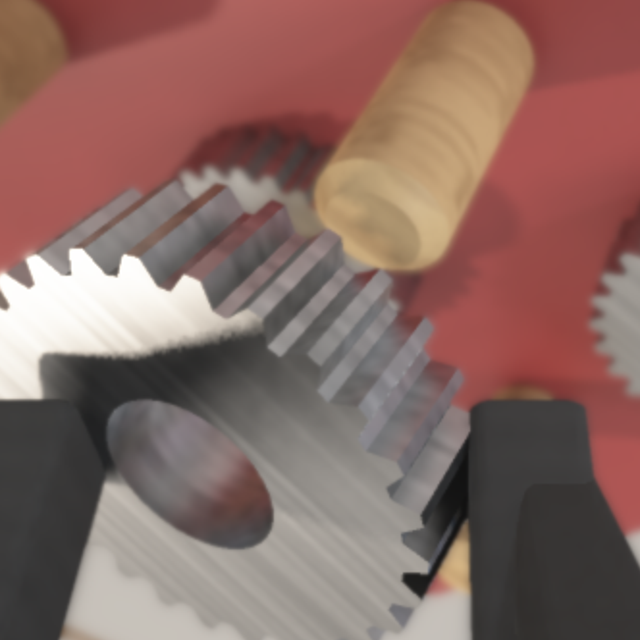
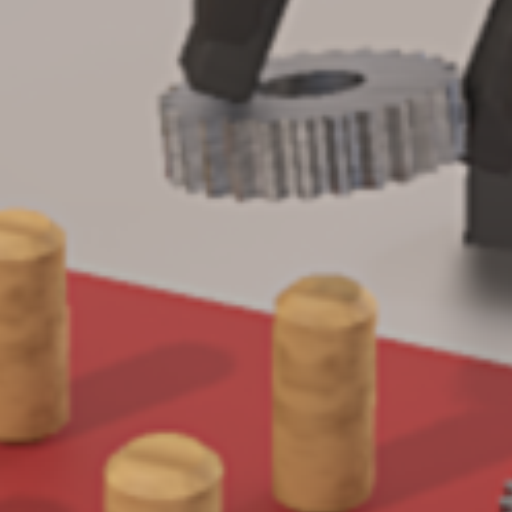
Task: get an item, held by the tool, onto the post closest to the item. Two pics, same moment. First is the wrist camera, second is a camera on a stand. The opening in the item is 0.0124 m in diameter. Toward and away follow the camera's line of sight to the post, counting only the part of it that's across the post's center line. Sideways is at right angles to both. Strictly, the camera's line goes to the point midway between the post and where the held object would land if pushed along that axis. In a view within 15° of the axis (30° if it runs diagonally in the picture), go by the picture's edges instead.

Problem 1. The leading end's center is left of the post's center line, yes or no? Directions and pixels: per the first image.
Yes
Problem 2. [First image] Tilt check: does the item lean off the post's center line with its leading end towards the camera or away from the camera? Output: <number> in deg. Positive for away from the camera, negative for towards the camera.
8
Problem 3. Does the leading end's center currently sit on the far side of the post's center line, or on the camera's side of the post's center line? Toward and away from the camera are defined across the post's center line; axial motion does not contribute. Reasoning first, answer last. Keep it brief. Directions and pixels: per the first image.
The first image: leading end at [261, 394], post at [372, 231]
The second image: leading end at [317, 159], post at [325, 290]
Let g be the gap along the axis, d the offset away from the first image's camera, and s the offset to the right in the first image
s ≈ -0.9 mm
In the first image it looks 13.6 mm out along the axis: 0.76 g + 0.65 d + 0.01 s = 13.6
In the second image it looks 14.3 mm out along the axis: 0.89 g - 0.45 d - 0.1 s = 14.3
Solving: g = 16.7 mm, d = 1.4 mm
=> Far side
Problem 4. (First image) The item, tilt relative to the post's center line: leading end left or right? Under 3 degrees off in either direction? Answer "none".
Right
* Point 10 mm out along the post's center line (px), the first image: [319, 322]
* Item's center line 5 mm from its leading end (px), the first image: [220, 441]
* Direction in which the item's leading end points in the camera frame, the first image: [0.40, -0.55, 0.74]
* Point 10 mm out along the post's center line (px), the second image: [327, 210]
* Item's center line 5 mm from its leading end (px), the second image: [313, 115]
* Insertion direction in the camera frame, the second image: [-0.05, 0.93, 0.37]
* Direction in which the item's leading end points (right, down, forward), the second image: [0.07, 0.97, 0.21]
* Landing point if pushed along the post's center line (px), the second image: [314, 294]
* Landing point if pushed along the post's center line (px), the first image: [356, 234]
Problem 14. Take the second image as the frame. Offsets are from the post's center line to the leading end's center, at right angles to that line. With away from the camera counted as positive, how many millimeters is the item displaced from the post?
-1.1 mm
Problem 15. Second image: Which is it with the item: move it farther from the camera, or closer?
Move it farther from the camera, 1.1 mm.
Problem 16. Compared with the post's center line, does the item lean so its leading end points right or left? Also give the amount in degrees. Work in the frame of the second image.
Right, 6 degrees
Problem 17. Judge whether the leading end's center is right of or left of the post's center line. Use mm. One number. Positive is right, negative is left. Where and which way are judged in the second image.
-1.2
